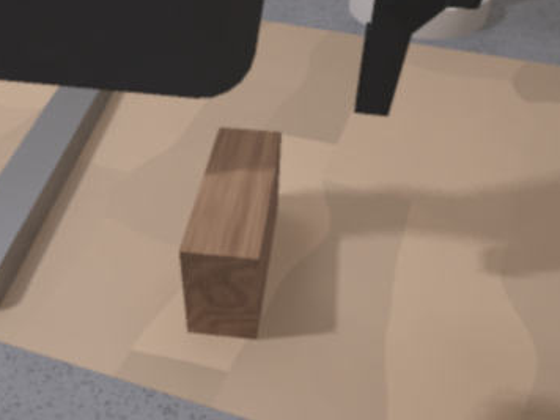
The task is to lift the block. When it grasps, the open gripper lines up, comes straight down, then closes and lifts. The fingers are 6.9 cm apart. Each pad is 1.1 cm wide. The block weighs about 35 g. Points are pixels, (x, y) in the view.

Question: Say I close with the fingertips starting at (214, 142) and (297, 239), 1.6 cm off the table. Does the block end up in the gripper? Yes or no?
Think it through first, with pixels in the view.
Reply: Way in: clear.
The fingers overlap it by 2.0 cm from their tips.
They meet a corner or a slope.
That's too steep for friction to hold.
Answer: No
